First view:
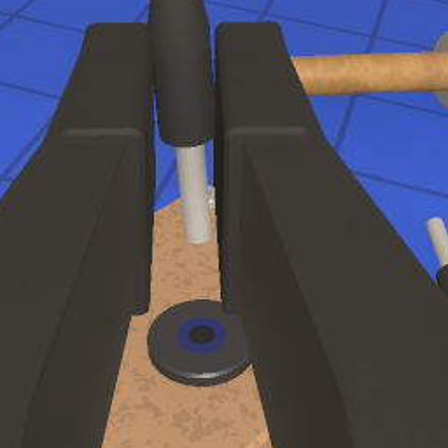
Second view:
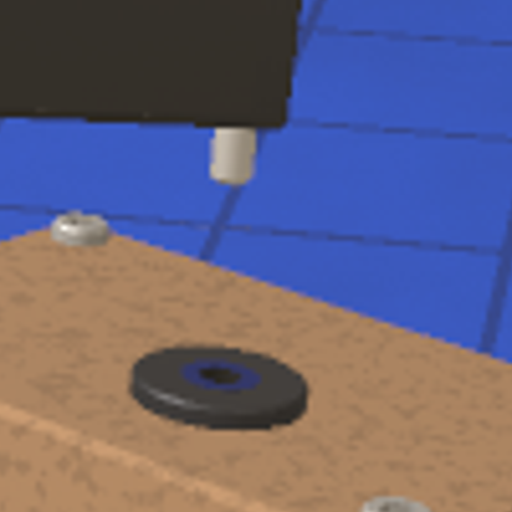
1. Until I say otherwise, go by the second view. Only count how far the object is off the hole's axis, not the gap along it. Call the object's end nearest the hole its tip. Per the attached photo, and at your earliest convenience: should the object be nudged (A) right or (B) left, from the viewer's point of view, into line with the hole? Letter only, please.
A
